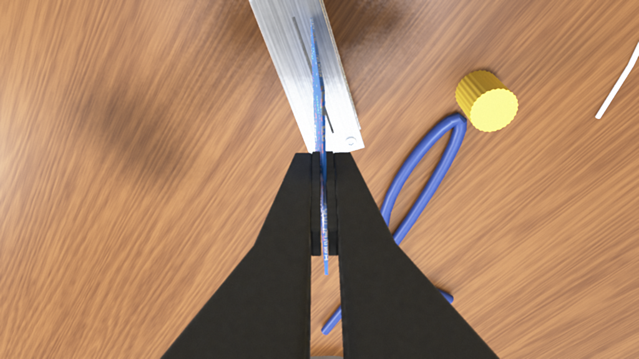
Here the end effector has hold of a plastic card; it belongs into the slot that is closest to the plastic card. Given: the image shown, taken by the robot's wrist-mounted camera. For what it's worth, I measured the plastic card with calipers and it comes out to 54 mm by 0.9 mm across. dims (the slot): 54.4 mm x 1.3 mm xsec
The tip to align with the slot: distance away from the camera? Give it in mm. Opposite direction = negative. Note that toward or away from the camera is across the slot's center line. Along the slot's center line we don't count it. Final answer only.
-1.4
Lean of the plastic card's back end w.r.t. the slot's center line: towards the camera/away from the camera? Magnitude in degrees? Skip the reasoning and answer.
towards, 3°
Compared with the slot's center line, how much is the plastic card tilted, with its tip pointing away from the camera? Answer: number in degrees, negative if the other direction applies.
3
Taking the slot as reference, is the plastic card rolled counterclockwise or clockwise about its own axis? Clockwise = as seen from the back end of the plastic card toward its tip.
clockwise
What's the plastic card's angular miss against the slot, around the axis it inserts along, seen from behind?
17 degrees clockwise
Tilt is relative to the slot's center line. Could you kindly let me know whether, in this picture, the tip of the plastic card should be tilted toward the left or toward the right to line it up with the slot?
The tip should be tilted toward the right.
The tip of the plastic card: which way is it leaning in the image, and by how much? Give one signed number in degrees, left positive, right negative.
2°
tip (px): (313, 84)
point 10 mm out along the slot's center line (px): (314, 88)
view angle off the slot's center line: 20°
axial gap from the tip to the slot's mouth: 1.4 mm
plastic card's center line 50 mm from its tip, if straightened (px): (312, 140)
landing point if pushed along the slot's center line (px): (313, 83)
